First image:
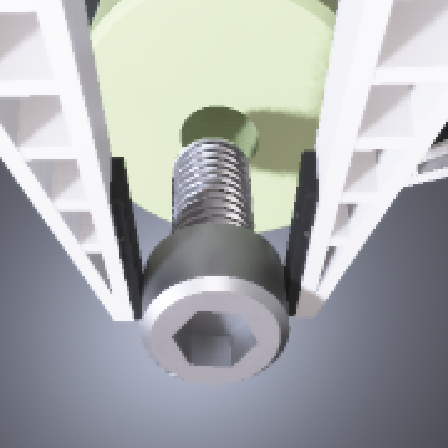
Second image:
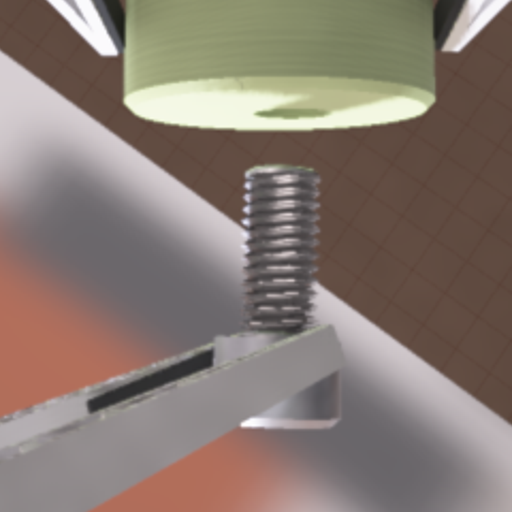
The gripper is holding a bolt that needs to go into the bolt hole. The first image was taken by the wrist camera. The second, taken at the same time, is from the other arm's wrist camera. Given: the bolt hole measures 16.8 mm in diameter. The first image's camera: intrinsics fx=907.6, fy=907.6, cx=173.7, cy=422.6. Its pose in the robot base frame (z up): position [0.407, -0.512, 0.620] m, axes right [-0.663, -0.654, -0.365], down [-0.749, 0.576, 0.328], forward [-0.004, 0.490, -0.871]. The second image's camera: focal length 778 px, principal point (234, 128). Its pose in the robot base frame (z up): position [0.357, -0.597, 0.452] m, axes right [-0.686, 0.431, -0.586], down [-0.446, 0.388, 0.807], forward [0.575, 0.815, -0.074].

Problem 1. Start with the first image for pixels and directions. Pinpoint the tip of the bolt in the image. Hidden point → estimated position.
(211, 170)

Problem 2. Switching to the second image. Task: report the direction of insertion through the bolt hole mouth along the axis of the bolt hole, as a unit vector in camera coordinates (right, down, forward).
[0.00, -0.99, 0.12]

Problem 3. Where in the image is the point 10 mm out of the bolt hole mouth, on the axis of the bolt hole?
(292, 161)

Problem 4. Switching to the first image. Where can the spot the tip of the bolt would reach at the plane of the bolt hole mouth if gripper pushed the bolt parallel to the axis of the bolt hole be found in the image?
(218, 130)

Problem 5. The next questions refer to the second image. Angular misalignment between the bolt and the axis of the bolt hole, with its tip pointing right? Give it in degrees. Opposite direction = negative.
2

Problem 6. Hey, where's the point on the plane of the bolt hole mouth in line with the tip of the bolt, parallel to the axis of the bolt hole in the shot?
(282, 113)

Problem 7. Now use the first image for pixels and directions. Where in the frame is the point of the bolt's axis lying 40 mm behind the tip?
(214, 304)

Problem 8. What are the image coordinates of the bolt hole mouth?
(219, 139)

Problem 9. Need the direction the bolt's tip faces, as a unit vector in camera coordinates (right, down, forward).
[0.01, -0.76, 0.65]

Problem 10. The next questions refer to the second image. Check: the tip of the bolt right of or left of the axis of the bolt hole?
Left

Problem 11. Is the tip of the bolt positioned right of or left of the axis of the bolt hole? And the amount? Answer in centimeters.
Left, 0.2 cm

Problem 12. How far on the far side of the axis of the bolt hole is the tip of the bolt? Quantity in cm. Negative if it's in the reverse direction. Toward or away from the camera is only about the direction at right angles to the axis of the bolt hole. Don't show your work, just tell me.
-0.1

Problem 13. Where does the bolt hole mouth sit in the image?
(292, 113)

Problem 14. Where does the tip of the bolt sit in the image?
(282, 173)

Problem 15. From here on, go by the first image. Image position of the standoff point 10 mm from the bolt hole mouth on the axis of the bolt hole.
(213, 171)

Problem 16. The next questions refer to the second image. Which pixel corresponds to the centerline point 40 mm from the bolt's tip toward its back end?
(276, 374)

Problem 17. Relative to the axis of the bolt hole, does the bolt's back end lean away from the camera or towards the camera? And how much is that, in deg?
Towards, 10 degrees

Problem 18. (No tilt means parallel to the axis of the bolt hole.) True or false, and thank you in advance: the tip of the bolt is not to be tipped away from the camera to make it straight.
True
